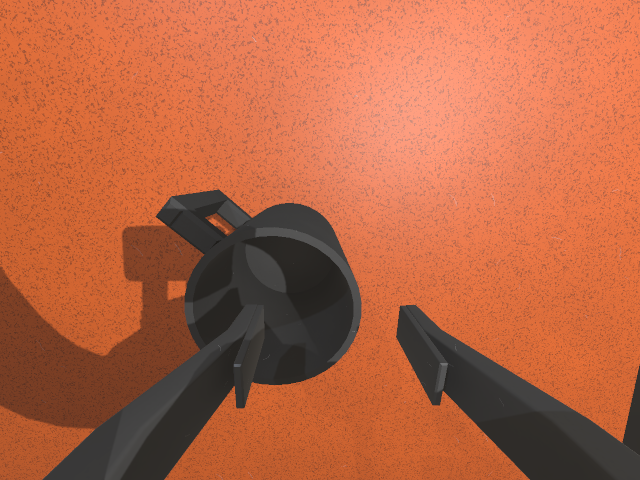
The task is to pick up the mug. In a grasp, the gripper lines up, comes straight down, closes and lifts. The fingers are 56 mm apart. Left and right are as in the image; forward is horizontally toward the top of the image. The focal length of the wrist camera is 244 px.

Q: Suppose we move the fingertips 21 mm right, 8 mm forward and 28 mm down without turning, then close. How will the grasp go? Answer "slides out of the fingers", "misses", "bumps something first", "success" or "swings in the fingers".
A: success
